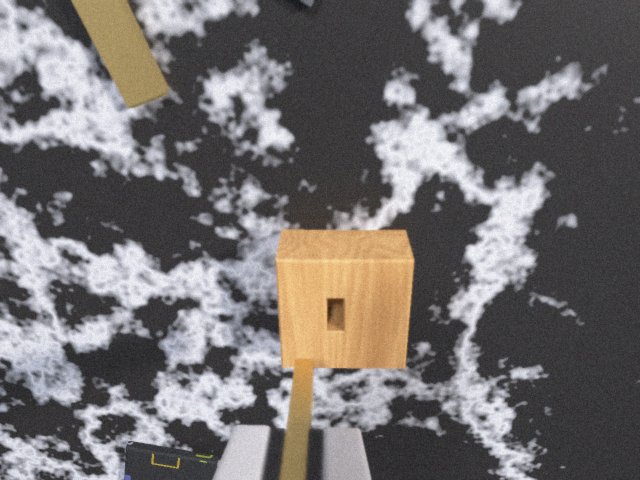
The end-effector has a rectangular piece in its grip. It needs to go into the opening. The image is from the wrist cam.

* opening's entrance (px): x=335, y=315
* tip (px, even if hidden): x=304, y=375
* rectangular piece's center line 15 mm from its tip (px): x=300, y=421
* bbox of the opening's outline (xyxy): [326, 299, 344, 331]
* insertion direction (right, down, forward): [0.03, -0.45, 0.89]
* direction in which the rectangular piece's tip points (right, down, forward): [0.02, -0.31, 0.95]

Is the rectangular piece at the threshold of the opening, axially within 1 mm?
no
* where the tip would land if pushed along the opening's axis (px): x=308, y=330

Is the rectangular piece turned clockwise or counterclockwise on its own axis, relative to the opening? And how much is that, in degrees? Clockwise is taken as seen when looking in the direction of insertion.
1 deg clockwise

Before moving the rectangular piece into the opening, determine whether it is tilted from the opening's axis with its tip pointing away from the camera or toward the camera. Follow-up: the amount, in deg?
8 deg away

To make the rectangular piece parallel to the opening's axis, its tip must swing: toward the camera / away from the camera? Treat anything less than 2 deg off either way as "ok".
toward

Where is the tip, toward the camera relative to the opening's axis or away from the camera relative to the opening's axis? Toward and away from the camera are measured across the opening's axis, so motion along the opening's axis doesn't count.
away

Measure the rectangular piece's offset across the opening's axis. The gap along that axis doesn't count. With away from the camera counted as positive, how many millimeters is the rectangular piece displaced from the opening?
4.7 mm
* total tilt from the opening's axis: 8 deg
